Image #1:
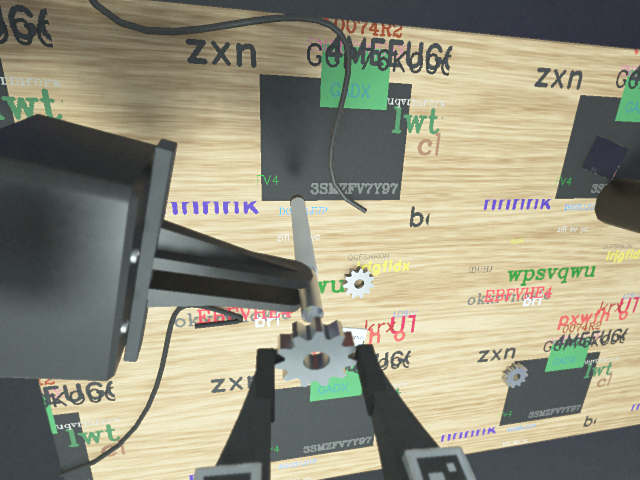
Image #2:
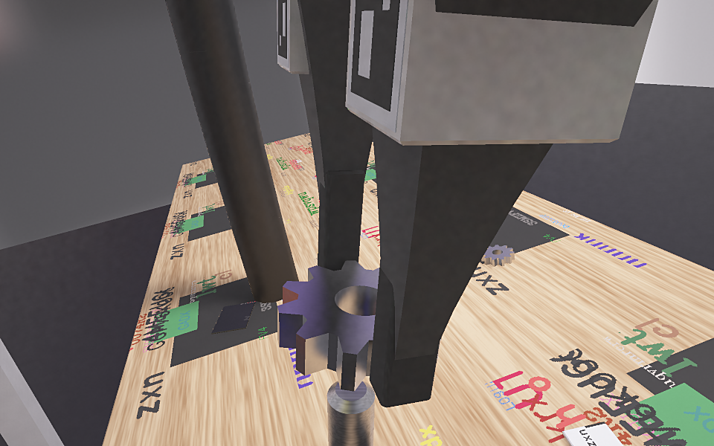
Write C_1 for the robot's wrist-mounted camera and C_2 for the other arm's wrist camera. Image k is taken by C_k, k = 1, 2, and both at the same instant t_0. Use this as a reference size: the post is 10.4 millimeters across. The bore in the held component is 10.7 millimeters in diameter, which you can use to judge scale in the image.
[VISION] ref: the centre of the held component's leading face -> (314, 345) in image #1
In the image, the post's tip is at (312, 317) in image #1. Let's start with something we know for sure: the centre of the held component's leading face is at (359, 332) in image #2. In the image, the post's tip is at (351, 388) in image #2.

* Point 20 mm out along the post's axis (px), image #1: (317, 352)
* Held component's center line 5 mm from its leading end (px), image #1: (315, 355)
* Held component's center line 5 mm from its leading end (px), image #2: (361, 311)
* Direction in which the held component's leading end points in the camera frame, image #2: [-0.06, 0.92, 0.39]
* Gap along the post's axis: 14.9 mm
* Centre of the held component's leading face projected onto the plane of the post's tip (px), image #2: (359, 389)
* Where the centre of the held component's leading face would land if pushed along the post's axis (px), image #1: (311, 320)
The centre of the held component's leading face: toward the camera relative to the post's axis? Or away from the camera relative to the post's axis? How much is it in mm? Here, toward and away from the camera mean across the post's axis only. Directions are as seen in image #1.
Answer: Away, 1.5 mm
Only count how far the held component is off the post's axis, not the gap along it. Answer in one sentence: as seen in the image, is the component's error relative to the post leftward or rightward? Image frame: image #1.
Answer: Its error is leftward.
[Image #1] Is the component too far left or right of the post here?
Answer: left
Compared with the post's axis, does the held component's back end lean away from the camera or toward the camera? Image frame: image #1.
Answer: Away
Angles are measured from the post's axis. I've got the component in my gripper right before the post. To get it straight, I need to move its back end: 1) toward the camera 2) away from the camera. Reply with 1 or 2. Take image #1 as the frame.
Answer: 1
